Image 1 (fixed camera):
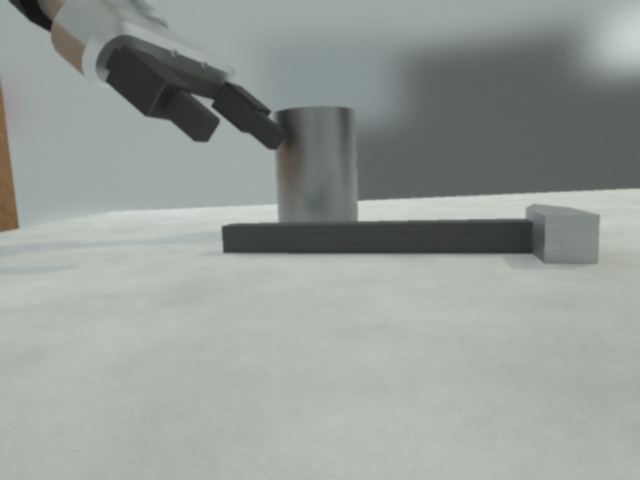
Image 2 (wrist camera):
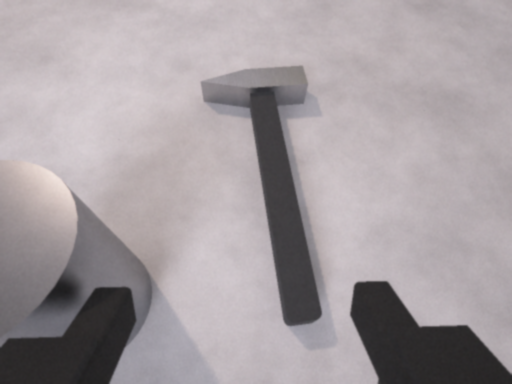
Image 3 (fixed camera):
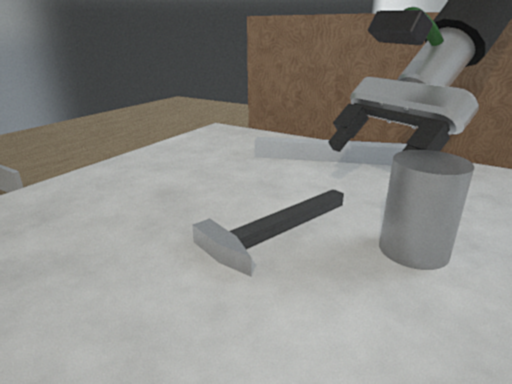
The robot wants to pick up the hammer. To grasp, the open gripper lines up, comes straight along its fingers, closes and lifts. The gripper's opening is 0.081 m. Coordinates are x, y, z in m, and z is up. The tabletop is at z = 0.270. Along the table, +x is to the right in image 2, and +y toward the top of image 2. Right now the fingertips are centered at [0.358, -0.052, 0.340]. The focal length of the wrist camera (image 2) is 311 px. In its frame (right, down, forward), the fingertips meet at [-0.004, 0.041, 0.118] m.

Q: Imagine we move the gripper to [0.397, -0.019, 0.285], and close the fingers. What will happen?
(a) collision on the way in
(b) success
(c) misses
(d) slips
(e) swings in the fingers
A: e

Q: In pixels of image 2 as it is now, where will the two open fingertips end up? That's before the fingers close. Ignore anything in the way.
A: [243, 260] and [380, 258]

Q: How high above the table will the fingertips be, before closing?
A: 0.015 m
